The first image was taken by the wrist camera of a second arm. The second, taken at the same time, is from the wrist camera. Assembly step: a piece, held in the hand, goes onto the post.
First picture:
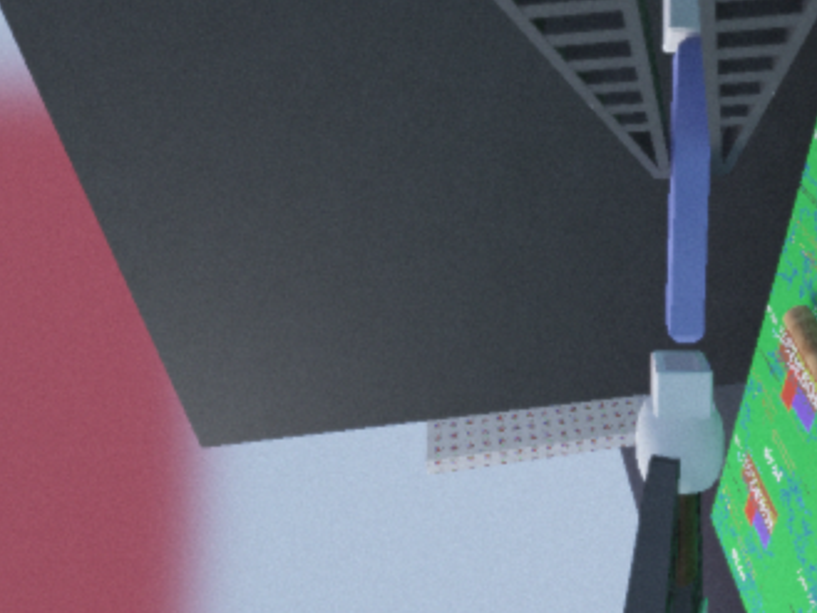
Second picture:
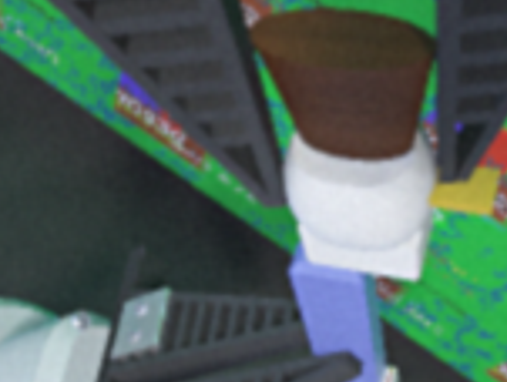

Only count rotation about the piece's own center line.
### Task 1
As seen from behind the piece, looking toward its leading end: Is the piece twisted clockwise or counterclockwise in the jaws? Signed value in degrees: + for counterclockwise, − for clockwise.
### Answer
-16

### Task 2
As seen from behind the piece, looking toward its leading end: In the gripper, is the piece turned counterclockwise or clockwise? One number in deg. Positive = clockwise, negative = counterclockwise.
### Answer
+16

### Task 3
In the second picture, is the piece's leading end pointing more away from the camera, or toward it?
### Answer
away

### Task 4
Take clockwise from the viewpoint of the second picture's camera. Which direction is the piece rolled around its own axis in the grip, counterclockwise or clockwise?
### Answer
clockwise

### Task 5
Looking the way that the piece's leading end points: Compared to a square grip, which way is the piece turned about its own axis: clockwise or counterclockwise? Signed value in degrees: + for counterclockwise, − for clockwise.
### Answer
-16
